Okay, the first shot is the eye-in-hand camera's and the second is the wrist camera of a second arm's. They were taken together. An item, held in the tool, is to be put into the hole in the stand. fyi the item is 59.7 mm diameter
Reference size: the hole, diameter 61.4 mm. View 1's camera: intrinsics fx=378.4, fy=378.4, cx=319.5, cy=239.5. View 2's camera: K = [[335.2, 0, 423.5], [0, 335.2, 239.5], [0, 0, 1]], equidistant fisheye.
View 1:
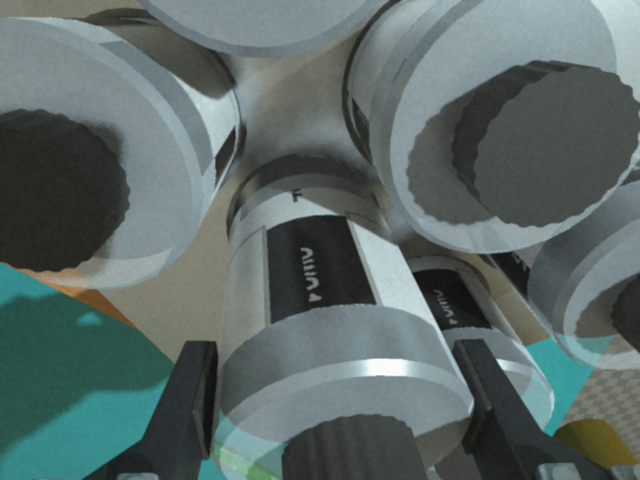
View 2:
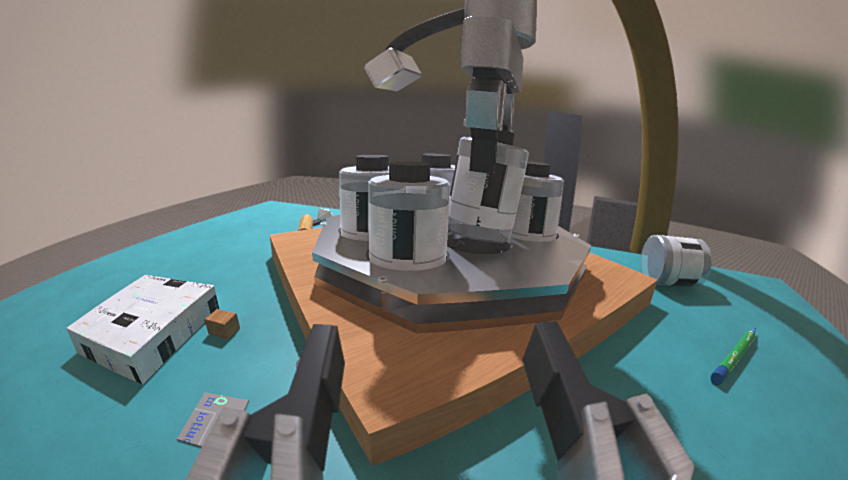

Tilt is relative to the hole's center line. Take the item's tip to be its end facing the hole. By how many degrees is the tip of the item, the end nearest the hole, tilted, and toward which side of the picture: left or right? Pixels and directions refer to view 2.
7° to the left

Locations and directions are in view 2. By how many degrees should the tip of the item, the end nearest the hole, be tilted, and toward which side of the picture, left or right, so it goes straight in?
7° to the right

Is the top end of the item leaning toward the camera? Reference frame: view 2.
No

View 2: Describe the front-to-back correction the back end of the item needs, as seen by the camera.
Leaning toward the camera

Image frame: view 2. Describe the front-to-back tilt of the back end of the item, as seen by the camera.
Leaning away from the camera
